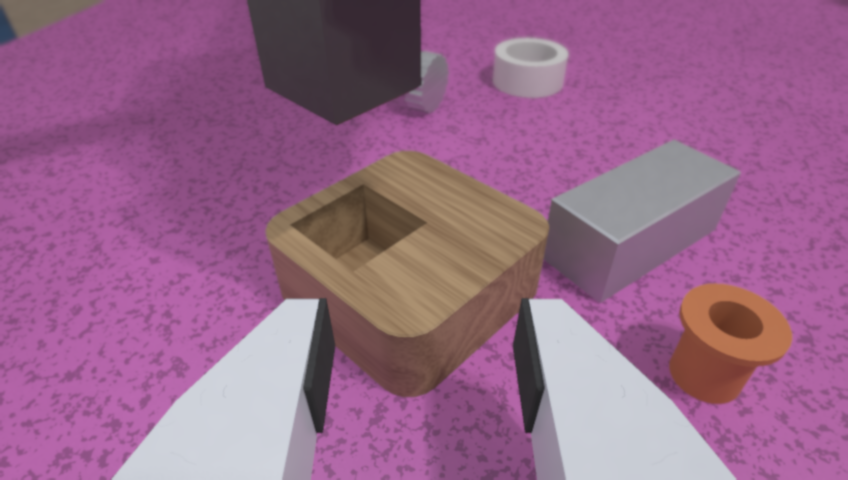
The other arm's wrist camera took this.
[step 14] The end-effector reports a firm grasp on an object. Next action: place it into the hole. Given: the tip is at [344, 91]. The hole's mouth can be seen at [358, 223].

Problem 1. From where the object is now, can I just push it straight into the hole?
Yes. It's lined up and straight, so push it straight in.
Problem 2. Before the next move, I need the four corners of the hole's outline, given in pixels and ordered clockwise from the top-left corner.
[289, 224], [363, 183], [427, 222], [352, 272]
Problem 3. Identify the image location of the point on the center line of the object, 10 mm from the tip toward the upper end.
[338, 44]
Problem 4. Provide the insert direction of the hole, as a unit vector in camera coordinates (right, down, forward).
[0.01, 0.76, 0.65]
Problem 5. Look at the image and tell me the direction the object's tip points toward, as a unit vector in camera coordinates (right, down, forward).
[0.01, 0.76, 0.65]
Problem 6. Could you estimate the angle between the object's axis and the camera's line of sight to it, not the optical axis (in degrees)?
65
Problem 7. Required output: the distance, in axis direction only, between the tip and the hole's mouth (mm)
36.3
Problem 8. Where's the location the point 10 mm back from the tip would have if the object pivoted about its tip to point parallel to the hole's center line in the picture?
[338, 44]
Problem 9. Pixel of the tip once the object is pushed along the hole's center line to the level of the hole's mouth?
[358, 223]
